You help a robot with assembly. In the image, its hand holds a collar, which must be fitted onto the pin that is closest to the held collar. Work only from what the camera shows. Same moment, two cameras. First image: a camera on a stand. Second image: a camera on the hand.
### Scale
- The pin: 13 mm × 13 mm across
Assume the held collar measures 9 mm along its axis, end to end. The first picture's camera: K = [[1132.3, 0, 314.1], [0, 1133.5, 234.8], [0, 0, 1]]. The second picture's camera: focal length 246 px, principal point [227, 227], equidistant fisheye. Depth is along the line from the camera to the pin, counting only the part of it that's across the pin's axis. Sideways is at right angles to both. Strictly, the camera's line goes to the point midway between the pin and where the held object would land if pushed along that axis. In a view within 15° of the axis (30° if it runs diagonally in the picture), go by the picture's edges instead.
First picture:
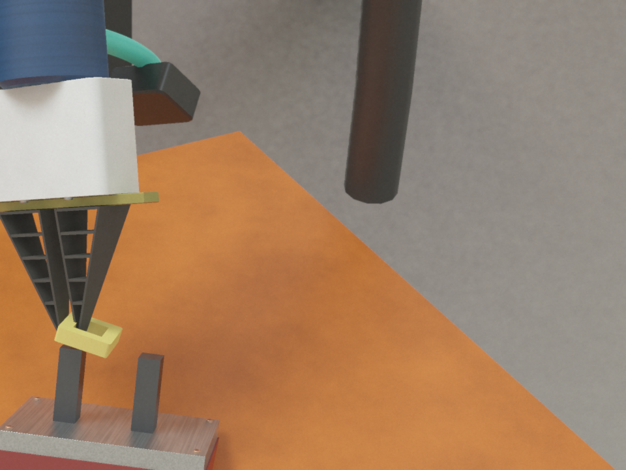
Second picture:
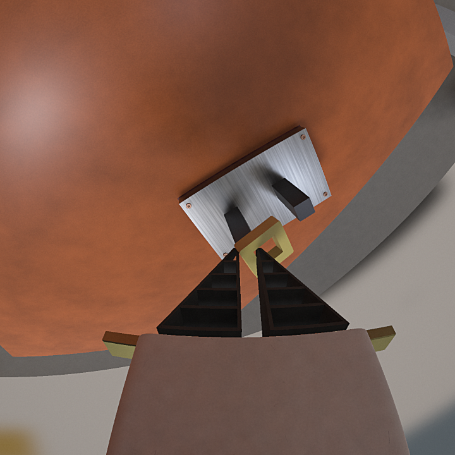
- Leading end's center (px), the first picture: [86, 341]
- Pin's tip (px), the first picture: [73, 346]
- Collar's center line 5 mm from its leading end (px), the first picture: [89, 333]
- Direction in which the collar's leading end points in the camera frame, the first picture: [-0.32, 0.92, 0.23]
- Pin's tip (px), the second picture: [247, 244]
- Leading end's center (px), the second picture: [262, 245]
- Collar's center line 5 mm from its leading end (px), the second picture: [265, 248]
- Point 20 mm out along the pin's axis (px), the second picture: [255, 262]
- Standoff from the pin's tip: 0.49 cm
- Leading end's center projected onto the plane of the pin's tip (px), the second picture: [259, 241]
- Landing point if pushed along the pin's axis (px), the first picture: [86, 349]
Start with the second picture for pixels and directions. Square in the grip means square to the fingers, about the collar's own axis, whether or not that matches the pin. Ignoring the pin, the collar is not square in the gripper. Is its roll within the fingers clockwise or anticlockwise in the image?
Anticlockwise
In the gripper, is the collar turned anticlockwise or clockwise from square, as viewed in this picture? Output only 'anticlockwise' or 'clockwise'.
anticlockwise
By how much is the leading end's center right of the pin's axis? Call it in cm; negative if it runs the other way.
0.83
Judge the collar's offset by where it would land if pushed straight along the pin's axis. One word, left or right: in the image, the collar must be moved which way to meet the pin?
left
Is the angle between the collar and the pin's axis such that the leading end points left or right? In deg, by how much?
Left, 12 degrees
